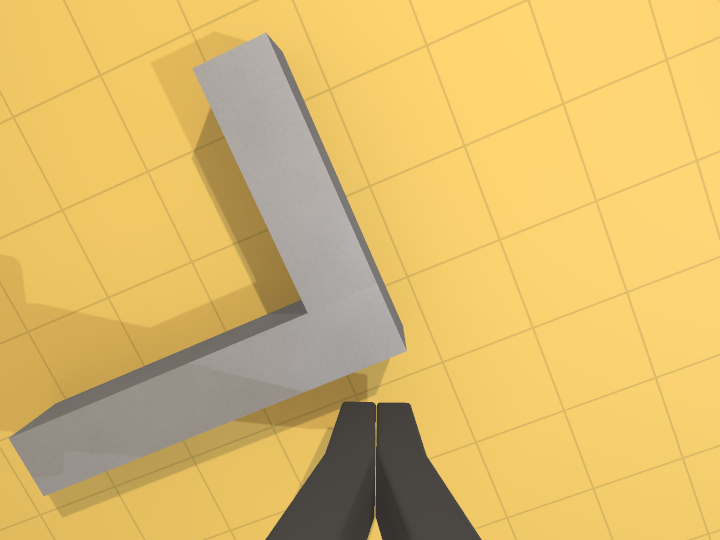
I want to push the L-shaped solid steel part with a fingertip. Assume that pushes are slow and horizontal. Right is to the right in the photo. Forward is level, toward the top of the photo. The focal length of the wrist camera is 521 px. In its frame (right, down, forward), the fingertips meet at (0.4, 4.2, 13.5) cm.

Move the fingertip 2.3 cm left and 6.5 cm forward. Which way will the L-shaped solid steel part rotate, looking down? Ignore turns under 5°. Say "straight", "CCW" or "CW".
CCW

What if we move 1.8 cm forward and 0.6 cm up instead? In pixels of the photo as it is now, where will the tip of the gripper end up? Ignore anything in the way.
(376, 376)

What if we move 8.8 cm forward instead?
(378, 71)

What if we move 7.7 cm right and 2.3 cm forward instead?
(690, 352)
